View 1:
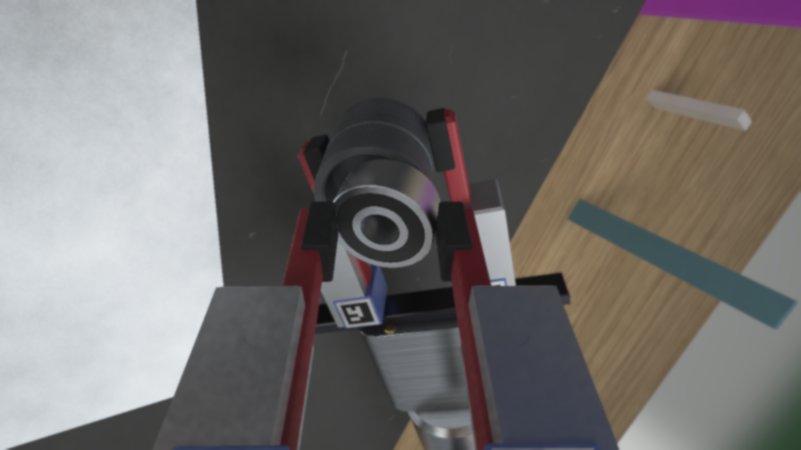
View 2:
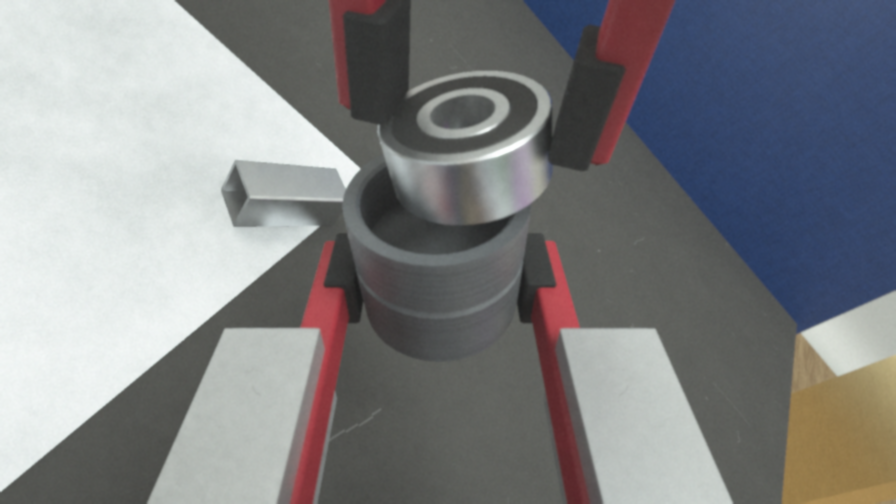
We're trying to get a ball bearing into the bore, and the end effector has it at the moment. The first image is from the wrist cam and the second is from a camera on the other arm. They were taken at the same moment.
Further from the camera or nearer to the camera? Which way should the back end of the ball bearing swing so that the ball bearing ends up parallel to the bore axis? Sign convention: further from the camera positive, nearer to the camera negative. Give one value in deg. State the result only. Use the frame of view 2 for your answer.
-2
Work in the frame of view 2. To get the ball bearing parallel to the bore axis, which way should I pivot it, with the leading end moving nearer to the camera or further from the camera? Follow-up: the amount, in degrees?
2° further
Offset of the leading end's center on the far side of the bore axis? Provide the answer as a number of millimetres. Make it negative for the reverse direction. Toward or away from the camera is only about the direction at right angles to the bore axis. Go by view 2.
1.0
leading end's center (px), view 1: (390, 202)
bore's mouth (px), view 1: (372, 198)
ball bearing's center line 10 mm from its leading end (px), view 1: (382, 224)
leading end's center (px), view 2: (471, 171)
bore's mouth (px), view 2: (436, 195)
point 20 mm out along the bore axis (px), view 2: (433, 102)
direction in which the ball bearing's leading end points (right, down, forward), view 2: [0.17, 0.69, 0.70]
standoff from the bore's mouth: 5.0 mm
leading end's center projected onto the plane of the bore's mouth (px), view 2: (471, 191)
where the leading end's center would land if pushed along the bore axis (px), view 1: (392, 192)
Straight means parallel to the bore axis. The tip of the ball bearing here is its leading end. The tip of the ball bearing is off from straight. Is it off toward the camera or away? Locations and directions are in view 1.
toward
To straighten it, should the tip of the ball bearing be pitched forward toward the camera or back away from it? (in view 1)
The tip should be pitched back away from the camera.
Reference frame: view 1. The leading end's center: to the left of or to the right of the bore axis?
right
